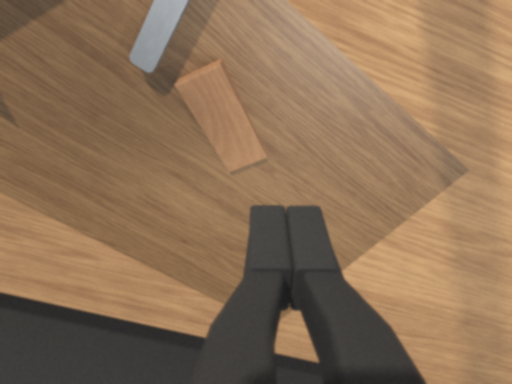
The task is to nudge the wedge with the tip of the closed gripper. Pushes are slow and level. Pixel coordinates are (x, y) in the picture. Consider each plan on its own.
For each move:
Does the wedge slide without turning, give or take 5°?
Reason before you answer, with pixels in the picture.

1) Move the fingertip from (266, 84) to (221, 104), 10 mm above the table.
Center of mass: (219, 110)
Looking along the push, its line passes 5 mm right of the center of mass.
Pushing on the right turns it counterclockwise.
Answer: No.

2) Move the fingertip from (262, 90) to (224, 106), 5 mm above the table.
Center of mass: (219, 110)
Looking along the push, its line passes 1 mm right of the center of mass.
That leaves almost no lever to turn it.
Answer: Yes.

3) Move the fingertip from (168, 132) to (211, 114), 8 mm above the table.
Center of mass: (219, 110)
Looking along the push, its line passes 1 mm right of the center of mass.
That leaves almost no lever to turn it.
Answer: Yes.
